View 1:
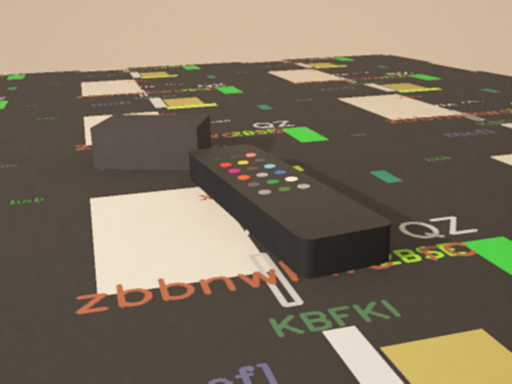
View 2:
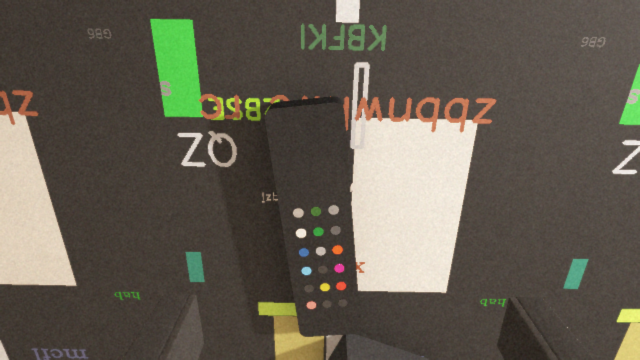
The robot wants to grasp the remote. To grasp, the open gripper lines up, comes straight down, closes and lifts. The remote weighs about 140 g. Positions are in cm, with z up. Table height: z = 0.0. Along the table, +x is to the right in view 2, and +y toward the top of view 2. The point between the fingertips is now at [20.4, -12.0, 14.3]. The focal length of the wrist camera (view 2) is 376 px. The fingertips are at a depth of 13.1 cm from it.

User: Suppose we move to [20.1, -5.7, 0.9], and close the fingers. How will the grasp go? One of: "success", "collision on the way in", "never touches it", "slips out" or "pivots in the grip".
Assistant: never touches it

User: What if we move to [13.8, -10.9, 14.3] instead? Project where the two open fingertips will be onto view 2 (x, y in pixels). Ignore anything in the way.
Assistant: [1, 292] and [310, 294]

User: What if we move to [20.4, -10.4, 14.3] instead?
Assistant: [194, 282] and [511, 284]

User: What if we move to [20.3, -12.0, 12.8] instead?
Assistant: [208, 290] and [481, 292]

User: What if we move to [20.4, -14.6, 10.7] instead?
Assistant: [231, 303] and [457, 305]

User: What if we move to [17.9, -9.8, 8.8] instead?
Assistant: [175, 192] and [402, 193]
